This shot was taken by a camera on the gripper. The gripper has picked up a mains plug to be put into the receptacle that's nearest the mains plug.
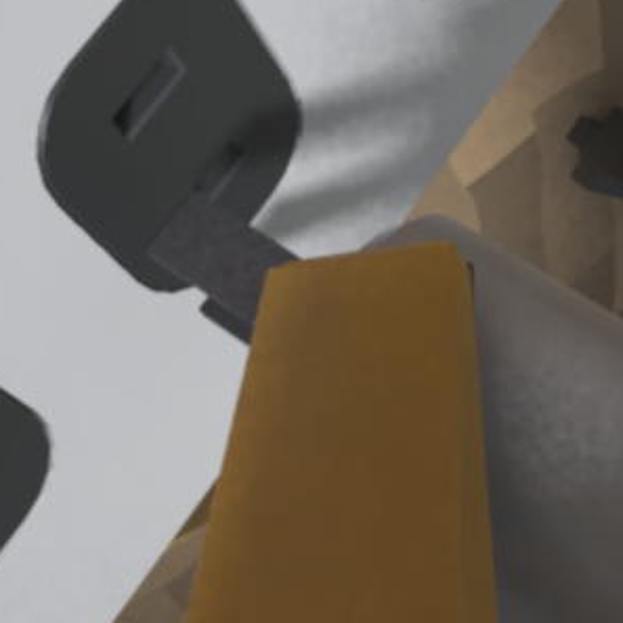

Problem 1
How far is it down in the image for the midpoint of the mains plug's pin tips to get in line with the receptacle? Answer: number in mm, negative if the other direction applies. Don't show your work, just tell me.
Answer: -8
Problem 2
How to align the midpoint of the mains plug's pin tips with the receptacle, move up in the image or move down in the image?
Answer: up
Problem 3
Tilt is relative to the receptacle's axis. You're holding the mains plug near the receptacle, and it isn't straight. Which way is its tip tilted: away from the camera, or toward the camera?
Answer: toward
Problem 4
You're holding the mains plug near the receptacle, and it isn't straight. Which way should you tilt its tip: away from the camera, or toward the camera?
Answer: away
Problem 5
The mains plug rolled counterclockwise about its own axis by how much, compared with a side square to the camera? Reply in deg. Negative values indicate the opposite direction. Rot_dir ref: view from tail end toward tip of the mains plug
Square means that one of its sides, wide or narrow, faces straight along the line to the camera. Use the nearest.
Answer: -9
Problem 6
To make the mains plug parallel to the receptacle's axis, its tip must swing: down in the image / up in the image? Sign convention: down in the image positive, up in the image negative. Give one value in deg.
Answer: 4
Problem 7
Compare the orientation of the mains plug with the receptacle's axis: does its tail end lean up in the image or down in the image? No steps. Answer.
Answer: down
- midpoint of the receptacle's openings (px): (184, 138)
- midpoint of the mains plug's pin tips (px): (196, 254)
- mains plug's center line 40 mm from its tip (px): (588, 515)
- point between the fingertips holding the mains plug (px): (447, 372)
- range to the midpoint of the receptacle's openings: 11.2 cm
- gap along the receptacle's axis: 6 mm
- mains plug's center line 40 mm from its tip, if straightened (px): (588, 473)
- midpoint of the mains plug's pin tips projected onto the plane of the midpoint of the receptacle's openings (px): (147, 226)
